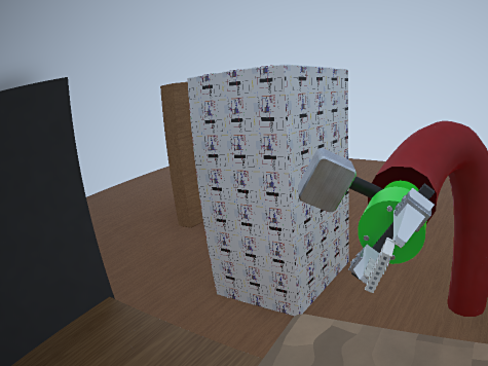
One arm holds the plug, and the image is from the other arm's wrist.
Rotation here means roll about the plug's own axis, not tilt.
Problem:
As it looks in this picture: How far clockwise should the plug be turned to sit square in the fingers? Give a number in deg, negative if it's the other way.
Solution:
13
